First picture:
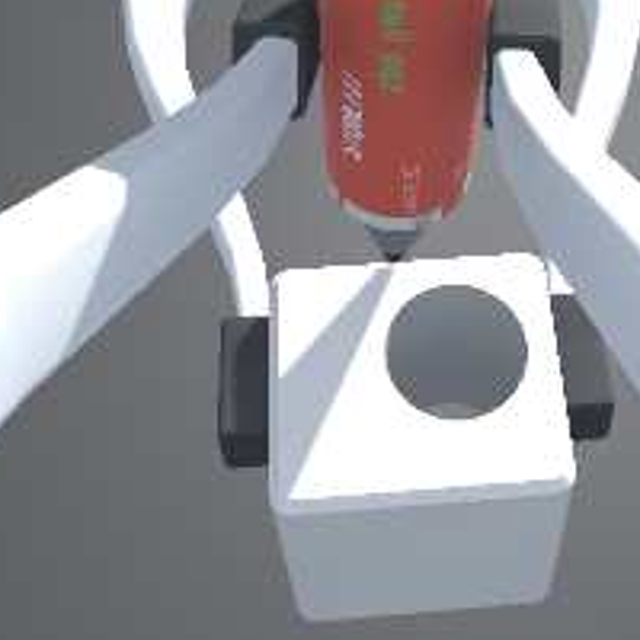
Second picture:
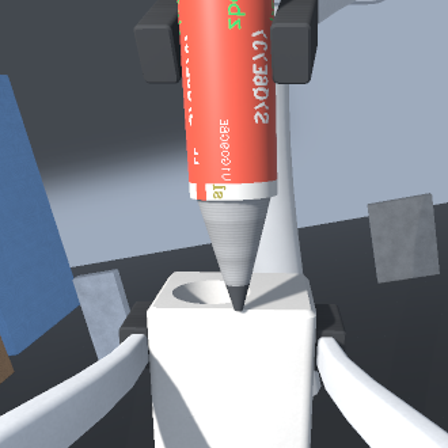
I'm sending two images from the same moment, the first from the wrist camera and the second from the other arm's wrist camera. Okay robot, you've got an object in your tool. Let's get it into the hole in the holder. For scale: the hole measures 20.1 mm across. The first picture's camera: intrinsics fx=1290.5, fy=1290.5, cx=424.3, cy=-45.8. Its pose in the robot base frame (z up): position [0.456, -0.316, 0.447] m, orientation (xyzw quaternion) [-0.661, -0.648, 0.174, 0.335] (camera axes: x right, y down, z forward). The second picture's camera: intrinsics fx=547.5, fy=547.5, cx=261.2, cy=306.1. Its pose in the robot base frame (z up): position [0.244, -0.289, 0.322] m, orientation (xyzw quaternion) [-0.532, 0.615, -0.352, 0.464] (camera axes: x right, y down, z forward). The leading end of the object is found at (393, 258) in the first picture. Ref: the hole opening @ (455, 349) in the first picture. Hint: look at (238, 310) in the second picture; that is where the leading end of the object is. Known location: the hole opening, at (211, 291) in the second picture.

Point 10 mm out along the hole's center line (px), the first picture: (457, 316)
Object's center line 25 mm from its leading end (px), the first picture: (397, 169)
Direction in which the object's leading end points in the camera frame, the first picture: [-0.04, 0.64, 0.76]
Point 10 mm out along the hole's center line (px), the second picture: (210, 253)
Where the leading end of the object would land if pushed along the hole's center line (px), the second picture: (238, 311)
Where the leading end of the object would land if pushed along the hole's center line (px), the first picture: (393, 258)
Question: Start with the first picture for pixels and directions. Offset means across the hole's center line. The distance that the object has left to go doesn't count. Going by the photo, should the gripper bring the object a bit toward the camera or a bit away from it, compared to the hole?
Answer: A bit toward the camera, 14 mm.
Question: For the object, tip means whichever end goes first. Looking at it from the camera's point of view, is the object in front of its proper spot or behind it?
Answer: behind
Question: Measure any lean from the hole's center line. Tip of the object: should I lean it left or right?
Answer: Right.
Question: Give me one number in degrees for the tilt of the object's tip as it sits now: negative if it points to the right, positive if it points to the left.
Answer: +2.4°
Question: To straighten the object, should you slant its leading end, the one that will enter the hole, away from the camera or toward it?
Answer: toward
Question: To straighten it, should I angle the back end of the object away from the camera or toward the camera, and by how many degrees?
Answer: Away from the camera, 1.8 degrees
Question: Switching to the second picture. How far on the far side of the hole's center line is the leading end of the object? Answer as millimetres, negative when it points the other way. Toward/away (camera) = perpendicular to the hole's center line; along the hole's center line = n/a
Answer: -15
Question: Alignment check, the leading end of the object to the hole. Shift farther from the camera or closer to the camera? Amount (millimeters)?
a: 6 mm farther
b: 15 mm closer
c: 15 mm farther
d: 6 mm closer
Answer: c
